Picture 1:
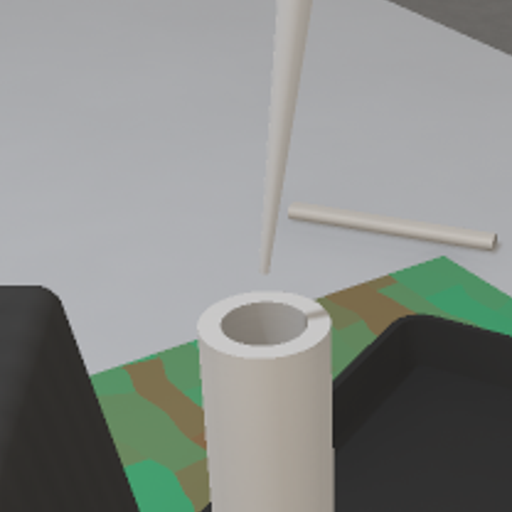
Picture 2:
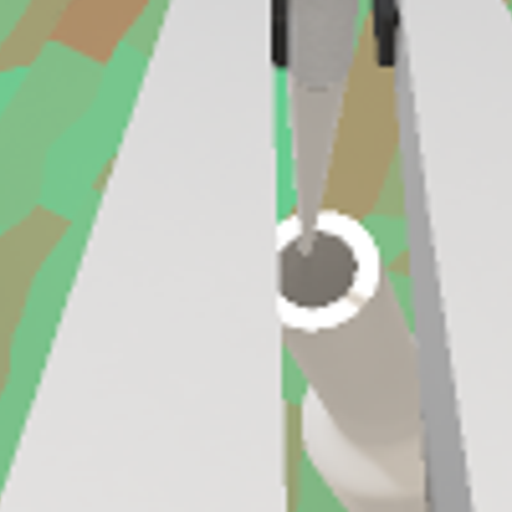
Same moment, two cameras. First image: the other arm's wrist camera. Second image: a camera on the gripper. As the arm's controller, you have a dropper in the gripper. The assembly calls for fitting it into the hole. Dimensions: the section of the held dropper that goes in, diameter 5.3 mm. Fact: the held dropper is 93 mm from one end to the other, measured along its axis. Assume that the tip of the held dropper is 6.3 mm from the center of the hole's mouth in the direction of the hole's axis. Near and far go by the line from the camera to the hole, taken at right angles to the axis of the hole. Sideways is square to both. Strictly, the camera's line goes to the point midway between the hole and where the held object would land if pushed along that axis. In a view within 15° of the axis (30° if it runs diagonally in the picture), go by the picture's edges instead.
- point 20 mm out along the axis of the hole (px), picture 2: [282, 204]
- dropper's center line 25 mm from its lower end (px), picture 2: [310, 173]
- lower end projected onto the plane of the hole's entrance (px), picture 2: [315, 271]
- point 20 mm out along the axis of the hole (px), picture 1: [256, 151]
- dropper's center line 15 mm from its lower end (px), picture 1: [279, 135]
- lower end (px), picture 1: [263, 272]
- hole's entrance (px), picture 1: [264, 323]
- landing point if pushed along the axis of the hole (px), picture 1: [266, 323]
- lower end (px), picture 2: [305, 252]
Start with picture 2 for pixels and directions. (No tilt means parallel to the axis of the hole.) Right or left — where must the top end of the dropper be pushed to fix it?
It must be pushed to the left.
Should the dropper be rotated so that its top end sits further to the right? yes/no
no
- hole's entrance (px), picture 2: [315, 269]
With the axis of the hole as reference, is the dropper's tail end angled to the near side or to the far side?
near side
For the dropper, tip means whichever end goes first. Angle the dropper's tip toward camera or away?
toward
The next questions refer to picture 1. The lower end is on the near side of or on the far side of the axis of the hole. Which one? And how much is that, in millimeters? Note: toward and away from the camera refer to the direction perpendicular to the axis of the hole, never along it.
near side, 0.1 mm
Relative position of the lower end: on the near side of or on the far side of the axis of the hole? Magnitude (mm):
near side, 0.1 mm
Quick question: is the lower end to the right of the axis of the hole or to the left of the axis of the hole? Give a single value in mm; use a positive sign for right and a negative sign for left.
0.2
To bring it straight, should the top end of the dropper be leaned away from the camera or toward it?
Lean it 7 degrees toward the camera.
